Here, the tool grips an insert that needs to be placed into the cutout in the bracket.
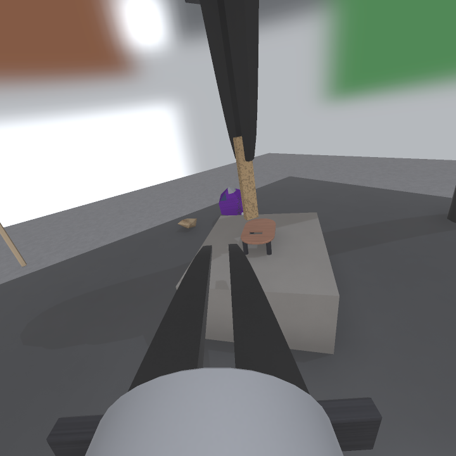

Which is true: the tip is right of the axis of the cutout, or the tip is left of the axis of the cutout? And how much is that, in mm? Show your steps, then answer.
Tip at (251, 217), cutout at (256, 232)
Gap along the axis ≈ 17.5 mm
Pushed straight in, it lands at (253, 233)
Its miss has a component of 3.1 px left
Scale that way ≈ 0.98 px/mm
Offset = 3.1 / 0.98 = 3.2 mm
Final answer: left, 3.2 mm
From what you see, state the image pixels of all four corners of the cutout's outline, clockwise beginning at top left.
(250, 230), (262, 230), (262, 234), (249, 234)
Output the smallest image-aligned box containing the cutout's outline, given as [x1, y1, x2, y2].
[249, 230, 262, 234]
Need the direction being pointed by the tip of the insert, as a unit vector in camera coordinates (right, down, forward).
[0.16, 0.89, 0.42]
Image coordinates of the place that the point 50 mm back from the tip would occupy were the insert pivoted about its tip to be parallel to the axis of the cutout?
(246, 167)
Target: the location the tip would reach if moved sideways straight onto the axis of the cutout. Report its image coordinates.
(254, 217)
